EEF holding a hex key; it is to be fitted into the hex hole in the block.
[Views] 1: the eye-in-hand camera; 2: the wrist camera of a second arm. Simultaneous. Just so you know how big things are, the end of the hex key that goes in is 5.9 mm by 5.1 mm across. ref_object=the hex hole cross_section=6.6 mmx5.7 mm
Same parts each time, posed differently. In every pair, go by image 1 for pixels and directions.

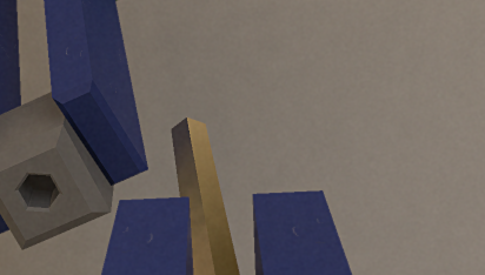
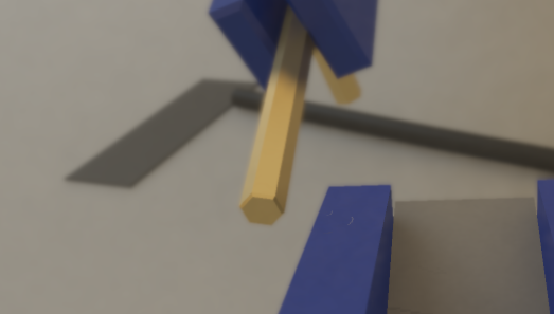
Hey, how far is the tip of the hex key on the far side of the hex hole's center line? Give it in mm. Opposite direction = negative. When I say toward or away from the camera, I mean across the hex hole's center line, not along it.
-14.9

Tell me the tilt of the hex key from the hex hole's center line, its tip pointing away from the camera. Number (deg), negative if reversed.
0

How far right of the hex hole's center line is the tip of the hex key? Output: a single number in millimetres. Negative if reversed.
21.8

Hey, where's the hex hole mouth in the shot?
(38, 192)

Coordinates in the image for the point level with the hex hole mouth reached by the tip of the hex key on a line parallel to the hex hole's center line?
(188, 122)

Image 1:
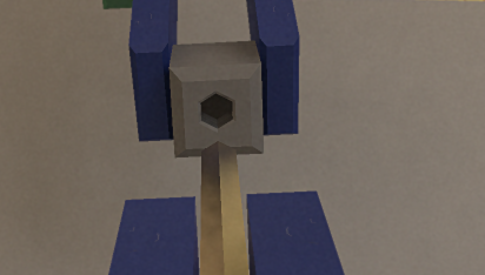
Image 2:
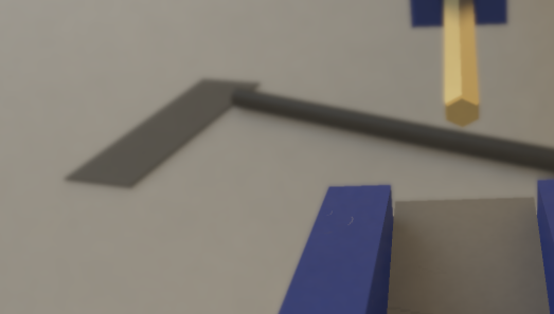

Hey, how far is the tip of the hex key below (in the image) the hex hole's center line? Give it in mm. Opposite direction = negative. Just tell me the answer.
0.0

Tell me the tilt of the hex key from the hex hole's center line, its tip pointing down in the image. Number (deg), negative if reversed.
0

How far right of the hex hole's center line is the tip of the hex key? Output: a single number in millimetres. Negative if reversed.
0.0

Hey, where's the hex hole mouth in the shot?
(216, 111)

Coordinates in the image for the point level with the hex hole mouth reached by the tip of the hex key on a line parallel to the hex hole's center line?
(216, 111)

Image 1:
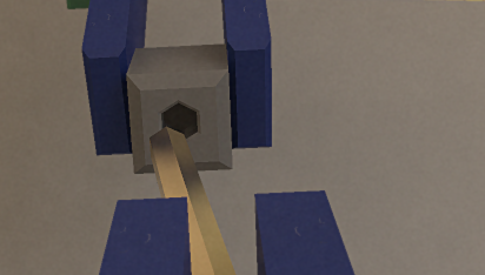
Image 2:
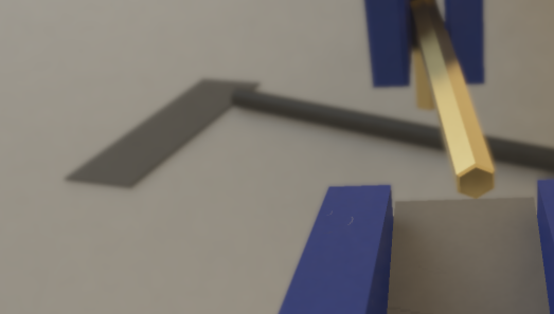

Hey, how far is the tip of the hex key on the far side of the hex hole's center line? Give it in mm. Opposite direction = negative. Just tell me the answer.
0.4

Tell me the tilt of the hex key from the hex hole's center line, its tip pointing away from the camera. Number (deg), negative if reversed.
-2

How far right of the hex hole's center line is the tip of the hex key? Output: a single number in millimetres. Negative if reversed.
-1.5

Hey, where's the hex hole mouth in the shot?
(179, 123)

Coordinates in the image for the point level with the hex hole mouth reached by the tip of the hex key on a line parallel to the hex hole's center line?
(169, 124)

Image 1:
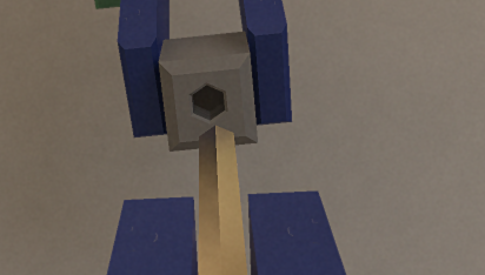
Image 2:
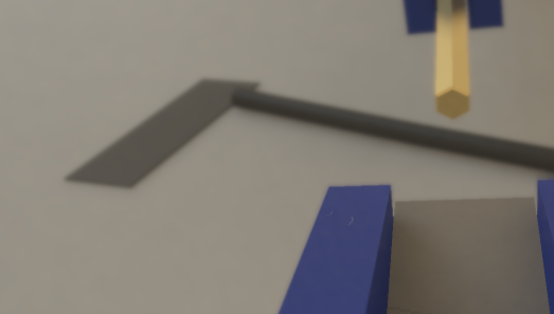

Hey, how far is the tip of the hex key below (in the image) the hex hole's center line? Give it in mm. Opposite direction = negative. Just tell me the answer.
-1.2

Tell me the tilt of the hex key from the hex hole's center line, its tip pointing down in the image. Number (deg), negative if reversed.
-3

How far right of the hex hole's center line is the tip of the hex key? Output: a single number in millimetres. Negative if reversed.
1.2

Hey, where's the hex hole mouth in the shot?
(208, 103)

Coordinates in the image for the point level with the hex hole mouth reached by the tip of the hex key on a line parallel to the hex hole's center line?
(215, 96)

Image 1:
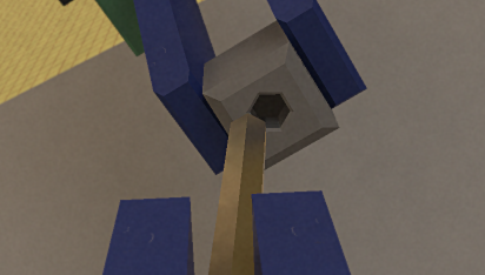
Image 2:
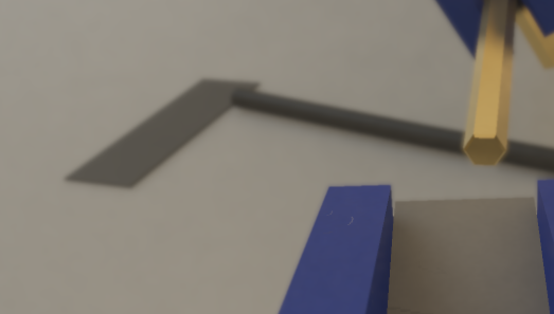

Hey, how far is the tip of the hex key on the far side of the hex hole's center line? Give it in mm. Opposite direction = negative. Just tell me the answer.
-1.6

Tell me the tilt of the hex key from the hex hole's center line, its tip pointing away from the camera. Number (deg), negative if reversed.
-4

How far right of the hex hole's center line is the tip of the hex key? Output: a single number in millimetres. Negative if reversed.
-3.7

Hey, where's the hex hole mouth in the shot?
(270, 112)

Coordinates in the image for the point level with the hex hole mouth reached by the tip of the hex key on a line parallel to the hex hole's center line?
(245, 106)

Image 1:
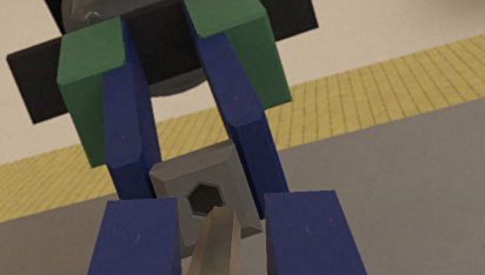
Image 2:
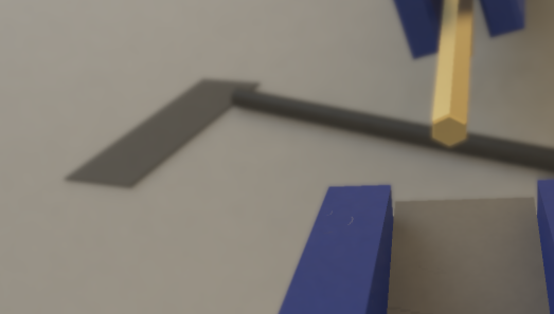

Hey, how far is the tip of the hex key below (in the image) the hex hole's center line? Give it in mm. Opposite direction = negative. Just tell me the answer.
0.6

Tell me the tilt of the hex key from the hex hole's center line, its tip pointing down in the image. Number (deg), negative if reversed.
-1

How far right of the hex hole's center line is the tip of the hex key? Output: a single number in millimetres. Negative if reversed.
2.3

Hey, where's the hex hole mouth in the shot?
(205, 201)

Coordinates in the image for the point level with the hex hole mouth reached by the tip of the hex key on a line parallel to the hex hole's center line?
(218, 204)
